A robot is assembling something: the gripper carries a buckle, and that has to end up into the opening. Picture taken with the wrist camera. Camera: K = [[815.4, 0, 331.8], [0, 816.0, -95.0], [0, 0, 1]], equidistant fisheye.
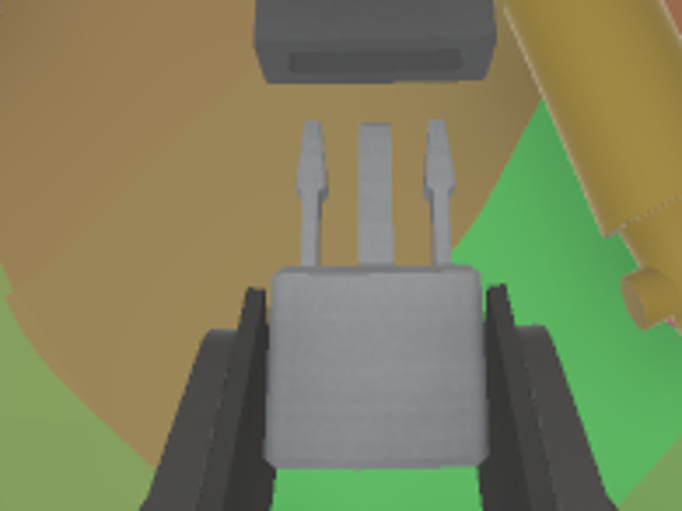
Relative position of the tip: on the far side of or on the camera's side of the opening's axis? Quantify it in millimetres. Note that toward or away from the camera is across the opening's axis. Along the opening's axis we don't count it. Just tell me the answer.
Far side, 11.1 mm
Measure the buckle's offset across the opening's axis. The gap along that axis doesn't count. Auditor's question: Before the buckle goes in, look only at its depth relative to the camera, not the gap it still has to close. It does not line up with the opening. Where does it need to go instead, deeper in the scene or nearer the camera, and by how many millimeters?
Nearer the camera, 11.1 mm
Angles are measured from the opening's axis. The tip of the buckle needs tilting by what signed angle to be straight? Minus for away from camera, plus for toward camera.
+5°
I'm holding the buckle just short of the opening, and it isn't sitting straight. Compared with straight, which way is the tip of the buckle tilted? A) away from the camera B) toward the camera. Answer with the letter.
A
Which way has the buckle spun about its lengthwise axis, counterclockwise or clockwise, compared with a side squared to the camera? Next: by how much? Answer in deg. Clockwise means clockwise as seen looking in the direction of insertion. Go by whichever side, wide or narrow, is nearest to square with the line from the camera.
0°
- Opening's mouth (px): x=375, y=62
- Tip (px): x=374, y=128
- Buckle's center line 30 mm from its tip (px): x=376, y=403
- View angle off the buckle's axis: 66°
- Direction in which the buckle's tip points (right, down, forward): [0.01, -0.77, 0.64]
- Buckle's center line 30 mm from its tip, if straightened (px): x=377, y=404
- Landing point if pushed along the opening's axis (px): x=374, y=102
